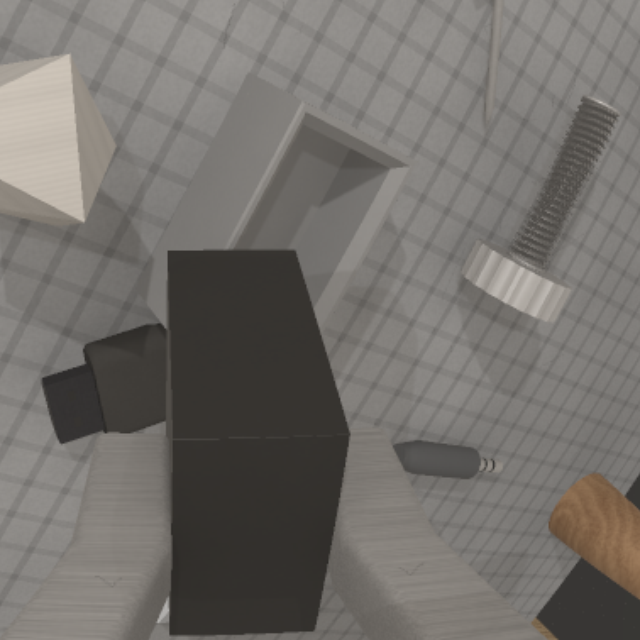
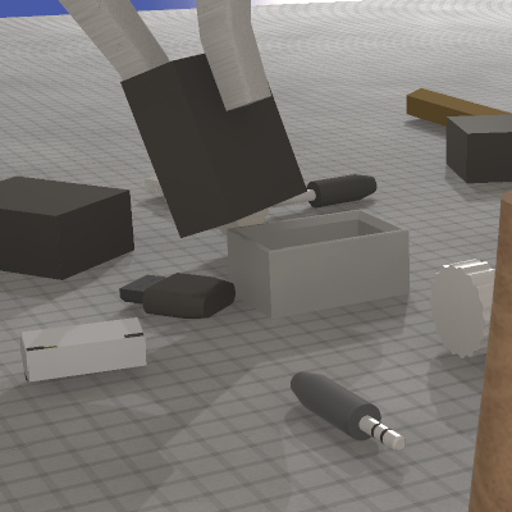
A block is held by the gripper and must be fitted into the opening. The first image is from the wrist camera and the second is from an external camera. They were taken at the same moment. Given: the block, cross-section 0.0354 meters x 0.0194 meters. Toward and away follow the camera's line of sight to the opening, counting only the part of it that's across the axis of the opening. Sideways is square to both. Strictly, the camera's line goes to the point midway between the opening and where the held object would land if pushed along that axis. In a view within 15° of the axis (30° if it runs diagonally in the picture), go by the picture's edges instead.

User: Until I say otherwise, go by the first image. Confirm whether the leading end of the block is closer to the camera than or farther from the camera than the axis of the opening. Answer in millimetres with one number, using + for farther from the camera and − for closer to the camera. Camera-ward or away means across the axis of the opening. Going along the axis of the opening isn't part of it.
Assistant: -1.2

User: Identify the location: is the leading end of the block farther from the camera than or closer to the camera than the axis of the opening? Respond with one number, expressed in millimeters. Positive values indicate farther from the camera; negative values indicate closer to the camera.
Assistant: -1.2

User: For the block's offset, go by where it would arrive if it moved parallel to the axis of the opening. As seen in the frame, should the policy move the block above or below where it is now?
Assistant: Above

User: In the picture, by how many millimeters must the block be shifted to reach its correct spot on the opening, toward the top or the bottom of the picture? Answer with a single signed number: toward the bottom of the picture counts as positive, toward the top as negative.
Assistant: -19.9 mm

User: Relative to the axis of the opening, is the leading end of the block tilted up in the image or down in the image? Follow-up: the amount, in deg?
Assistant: 17° up

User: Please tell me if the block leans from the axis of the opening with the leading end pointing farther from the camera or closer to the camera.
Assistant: farther

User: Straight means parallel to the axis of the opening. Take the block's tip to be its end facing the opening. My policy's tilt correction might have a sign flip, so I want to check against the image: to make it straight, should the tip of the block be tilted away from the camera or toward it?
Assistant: The tip should be tilted toward the camera.
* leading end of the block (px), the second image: (245, 214)
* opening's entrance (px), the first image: (302, 249)
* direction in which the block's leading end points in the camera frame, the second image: [0.32, 0.92, 0.21]
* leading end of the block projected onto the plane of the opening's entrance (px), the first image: (214, 332)
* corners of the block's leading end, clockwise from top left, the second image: (180, 238), (257, 207), (307, 191), (233, 222)
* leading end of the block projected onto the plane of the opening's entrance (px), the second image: (246, 231)
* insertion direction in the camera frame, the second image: [-0.01, 0.93, 0.36]

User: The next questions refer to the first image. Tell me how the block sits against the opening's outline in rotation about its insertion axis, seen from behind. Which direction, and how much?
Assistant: Counterclockwise, 29 degrees

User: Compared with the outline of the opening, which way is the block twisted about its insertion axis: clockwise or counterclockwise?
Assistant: It's twisted counterclockwise.
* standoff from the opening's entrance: 5.0 mm
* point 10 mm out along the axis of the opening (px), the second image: (316, 194)
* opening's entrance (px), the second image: (317, 229)
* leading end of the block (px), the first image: (227, 347)
